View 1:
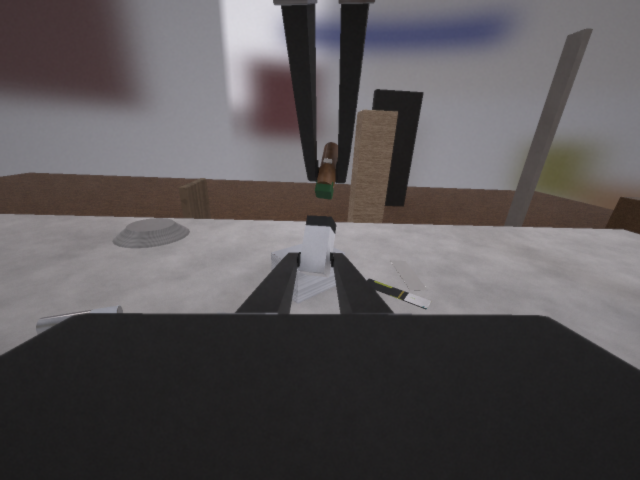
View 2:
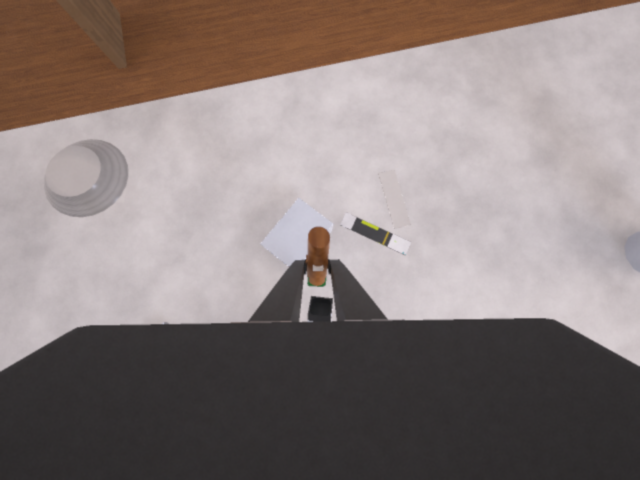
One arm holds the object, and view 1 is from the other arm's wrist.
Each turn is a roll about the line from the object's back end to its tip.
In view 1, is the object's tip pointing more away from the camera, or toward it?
toward
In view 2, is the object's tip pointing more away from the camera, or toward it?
away
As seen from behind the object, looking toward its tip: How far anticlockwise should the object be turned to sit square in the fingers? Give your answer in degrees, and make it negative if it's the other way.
0
